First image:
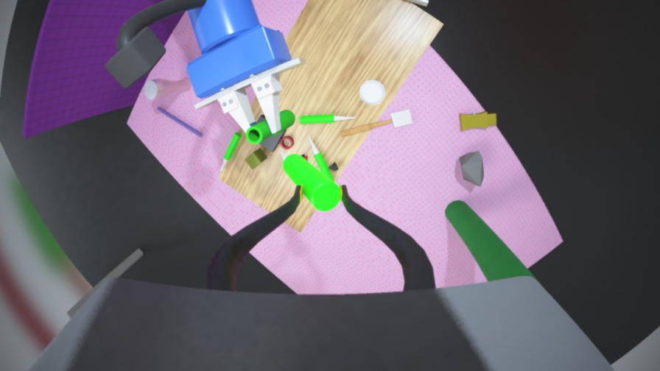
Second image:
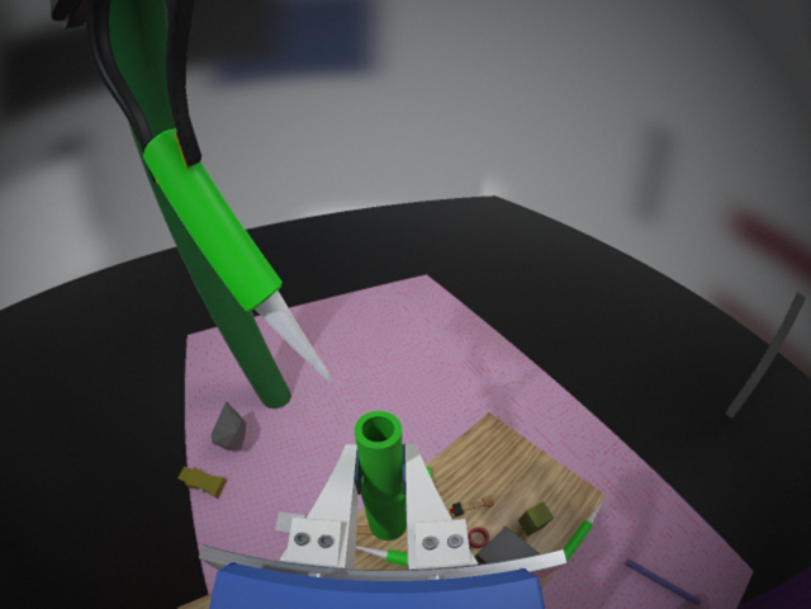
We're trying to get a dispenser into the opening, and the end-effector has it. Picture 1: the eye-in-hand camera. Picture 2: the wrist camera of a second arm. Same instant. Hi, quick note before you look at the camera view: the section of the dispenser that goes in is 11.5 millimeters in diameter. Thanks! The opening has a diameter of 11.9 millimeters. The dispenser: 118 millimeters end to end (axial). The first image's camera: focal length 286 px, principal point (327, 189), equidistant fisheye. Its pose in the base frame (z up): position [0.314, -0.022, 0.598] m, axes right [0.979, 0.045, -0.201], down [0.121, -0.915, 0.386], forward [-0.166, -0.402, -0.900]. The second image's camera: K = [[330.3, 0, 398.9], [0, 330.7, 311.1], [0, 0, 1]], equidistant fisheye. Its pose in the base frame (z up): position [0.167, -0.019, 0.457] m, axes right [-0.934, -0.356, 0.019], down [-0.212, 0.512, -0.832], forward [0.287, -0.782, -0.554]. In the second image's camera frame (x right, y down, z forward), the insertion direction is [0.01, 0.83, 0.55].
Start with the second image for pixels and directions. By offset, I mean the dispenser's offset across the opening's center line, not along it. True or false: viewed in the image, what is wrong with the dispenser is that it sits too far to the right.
False
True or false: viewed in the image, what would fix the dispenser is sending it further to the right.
True
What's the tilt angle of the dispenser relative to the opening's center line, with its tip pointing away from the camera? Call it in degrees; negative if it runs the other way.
-14.6
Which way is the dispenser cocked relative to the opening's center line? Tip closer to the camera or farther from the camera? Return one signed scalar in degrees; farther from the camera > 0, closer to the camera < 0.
-14.6
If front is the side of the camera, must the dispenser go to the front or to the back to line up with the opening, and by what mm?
To the front, 28.3 mm.
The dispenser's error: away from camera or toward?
Away from the camera.
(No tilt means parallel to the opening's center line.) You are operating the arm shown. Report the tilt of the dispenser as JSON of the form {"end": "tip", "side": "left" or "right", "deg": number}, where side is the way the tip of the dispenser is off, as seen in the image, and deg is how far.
{"end": "tip", "side": "right", "deg": 27.6}
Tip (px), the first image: (282, 153)
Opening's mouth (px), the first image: (253, 135)
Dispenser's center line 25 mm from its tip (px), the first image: (288, 159)
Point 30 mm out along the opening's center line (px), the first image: (239, 143)
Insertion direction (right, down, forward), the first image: [0.17, -0.38, 0.91]
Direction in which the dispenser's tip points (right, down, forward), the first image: [-0.36, -0.32, 0.88]
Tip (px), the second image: (330, 379)
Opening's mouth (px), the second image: (378, 428)
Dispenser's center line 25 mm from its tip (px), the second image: (293, 334)
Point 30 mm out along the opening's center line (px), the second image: (372, 369)
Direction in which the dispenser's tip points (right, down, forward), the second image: [0.51, 0.78, 0.37]
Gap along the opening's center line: 0.8 mm
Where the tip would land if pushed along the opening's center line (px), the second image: (330, 380)
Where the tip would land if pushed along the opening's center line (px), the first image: (282, 153)
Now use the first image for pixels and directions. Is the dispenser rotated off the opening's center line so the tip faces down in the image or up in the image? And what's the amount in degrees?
2.7° down
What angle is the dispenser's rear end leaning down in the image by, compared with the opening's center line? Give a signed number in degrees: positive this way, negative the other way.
-2.7
